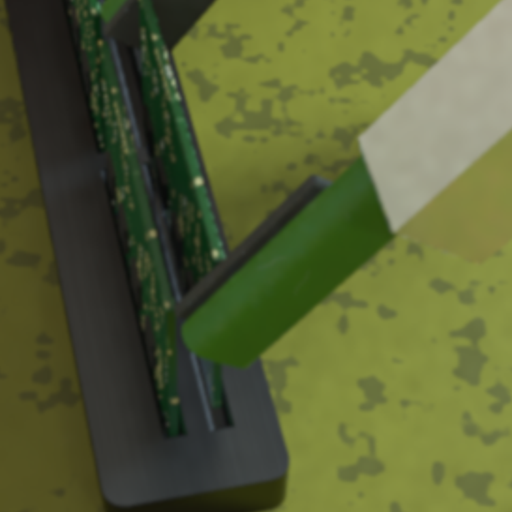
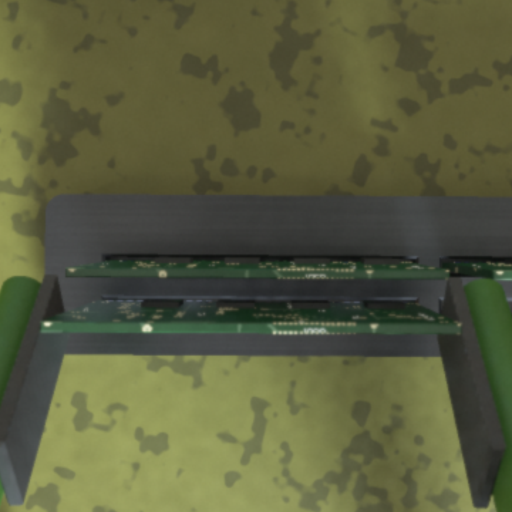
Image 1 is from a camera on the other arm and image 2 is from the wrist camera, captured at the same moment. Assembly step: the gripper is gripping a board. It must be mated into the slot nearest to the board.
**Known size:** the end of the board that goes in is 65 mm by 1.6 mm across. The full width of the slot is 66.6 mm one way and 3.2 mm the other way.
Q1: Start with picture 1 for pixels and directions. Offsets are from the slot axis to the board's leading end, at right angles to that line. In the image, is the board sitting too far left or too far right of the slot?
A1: Left

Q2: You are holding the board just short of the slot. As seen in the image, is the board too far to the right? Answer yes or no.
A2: No

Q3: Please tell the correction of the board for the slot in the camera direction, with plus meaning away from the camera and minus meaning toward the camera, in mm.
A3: +1 mm
